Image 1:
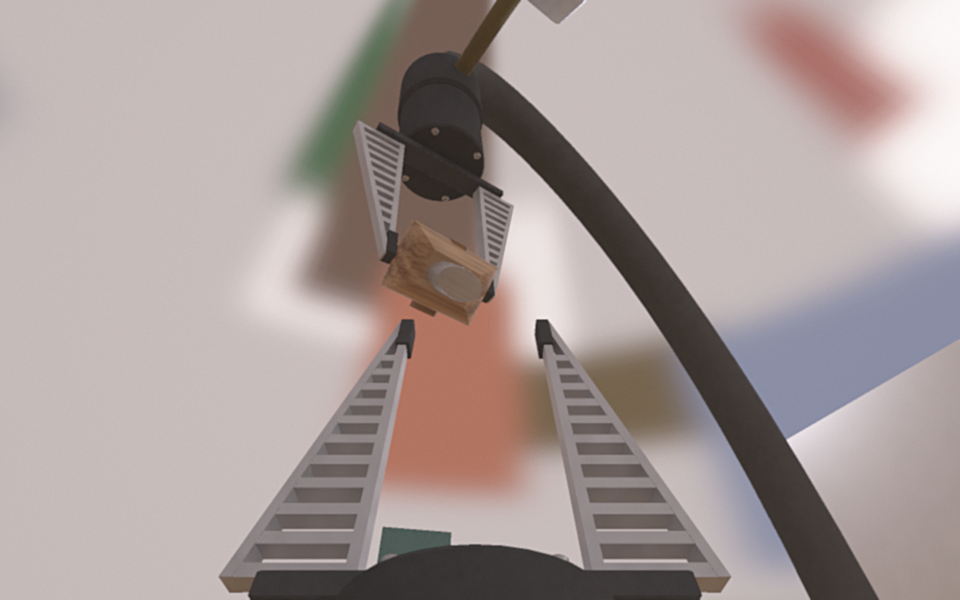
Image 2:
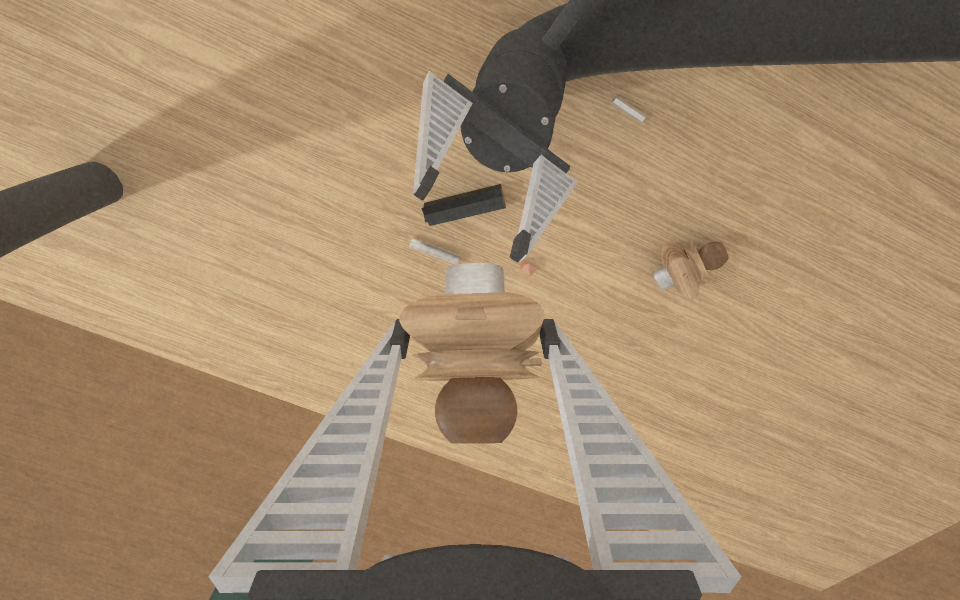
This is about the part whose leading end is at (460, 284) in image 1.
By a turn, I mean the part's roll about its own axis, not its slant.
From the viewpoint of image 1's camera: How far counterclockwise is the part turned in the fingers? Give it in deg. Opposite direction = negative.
-5

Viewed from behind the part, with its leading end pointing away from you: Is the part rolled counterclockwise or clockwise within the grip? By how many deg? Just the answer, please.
Counterclockwise, 5 degrees

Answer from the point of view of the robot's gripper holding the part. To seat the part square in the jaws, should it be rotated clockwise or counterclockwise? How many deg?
Clockwise, 5 degrees

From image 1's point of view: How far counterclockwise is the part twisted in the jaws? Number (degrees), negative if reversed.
-5
